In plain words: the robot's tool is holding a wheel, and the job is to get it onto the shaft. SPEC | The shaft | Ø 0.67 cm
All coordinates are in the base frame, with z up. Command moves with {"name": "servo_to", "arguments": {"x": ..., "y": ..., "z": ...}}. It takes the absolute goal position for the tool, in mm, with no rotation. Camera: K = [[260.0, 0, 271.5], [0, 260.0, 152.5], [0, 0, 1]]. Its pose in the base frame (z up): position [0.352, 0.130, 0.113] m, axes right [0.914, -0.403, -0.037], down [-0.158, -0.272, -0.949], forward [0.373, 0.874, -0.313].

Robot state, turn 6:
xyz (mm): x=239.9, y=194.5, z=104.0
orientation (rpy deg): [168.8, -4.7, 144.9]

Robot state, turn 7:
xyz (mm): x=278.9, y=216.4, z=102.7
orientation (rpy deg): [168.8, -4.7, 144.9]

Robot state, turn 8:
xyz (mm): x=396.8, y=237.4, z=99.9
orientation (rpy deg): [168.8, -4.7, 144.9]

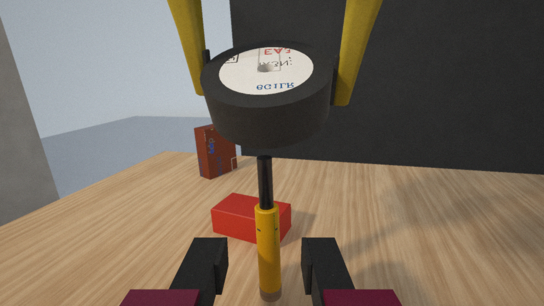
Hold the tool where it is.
{"name": "servo_to", "arguments": {"x": 396.8, "y": 237.4, "z": 99.9}}
